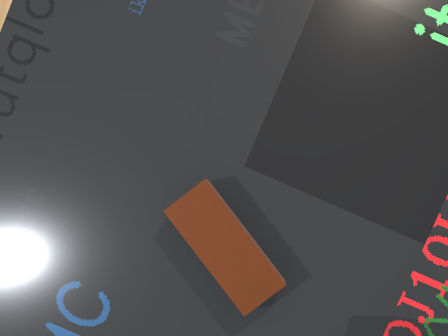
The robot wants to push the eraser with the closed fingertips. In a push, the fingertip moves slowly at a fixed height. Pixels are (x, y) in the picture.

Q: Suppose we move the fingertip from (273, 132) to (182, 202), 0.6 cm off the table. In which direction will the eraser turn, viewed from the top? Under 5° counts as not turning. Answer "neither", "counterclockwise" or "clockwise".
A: counterclockwise
